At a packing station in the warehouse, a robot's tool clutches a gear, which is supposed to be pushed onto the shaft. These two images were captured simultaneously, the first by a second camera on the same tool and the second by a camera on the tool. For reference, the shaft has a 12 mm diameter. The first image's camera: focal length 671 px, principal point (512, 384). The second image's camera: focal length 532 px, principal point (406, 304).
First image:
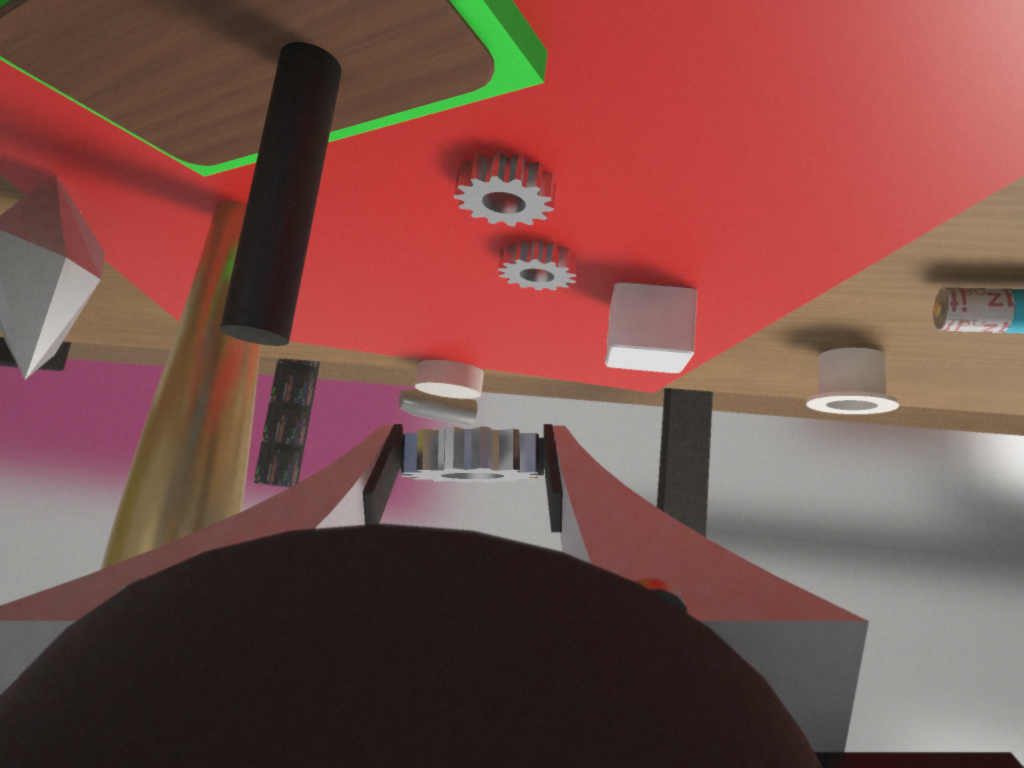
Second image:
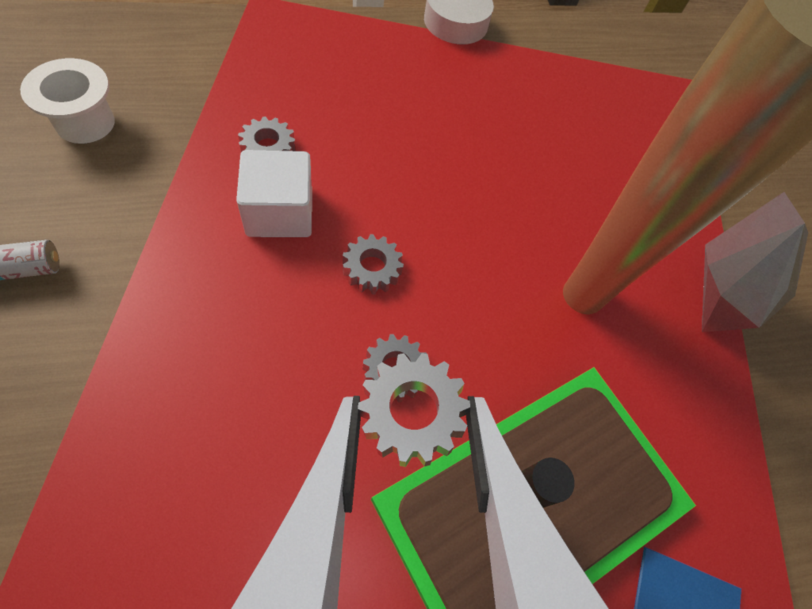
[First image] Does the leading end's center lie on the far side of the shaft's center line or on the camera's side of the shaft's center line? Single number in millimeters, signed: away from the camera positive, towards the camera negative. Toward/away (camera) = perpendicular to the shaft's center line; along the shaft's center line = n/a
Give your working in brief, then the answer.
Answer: The first image: leading end at (472, 438), shaft at (254, 336)
The second image: leading end at (413, 412), shaft at (553, 479)
Let g be the gap along the axis, d the offset away from the first image's camera, and s the offset to the right in the first image
s ≈ 42.9 mm
In the first image it looks 11.2 mm out along the axis: 0.97 g + 0.23 d - 0.04 s = 11.2
In the second image it looks -28.3 mm across the axis (down is positive): -0.82 d - 0.58 s = -28.3
Solving: g = 12.3 mm, d = 4.2 mm
=> 4.2
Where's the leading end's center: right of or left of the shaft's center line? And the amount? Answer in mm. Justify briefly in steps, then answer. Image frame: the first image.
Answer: Leading end at (472, 438), shaft at (254, 336)
Gap along the axis ≈ 12.2 mm
Pushed straight on, it lands at (480, 378)
Its miss has a component of 229.1 px right
Scale that way ≈ 5.35 px/mm
Offset = 229.1 / 5.35 = 42.8 mm
=> 42.8 mm right
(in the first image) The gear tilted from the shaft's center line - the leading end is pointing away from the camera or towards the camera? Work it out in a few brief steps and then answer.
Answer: Leading end at (472, 438)
10 mm back along its center line: (472, 489)
If it were straight, that would be at (466, 489)
The difference has a component of 0.4 px towards the camera
At about 0.92 px/mm, that's 0.4 / 0.92 = 0.4 mm
Its rear end leans asin(0.4 / 10) = 2° that way, so its leading end points away from the camera
=> away
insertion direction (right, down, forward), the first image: [0.11, -0.97, 0.22]
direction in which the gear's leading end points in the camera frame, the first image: [0.00, -0.97, 0.23]
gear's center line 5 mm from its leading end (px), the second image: (414, 407)
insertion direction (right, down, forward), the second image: [-0.12, 0.45, 0.89]
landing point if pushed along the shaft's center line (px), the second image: (407, 424)
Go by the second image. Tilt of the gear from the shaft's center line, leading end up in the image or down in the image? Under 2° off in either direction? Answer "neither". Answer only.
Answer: neither
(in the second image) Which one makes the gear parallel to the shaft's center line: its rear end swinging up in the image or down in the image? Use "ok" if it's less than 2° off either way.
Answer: ok
